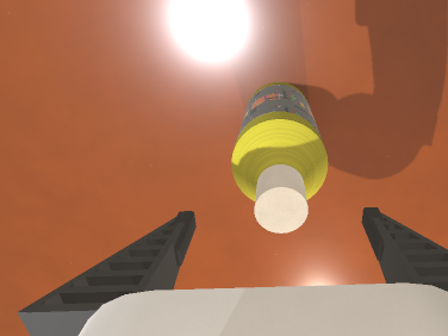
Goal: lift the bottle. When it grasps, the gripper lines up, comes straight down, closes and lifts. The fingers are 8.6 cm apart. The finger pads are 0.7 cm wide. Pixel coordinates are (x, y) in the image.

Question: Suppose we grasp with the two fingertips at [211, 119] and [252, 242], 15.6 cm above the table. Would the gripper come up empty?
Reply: Yes.
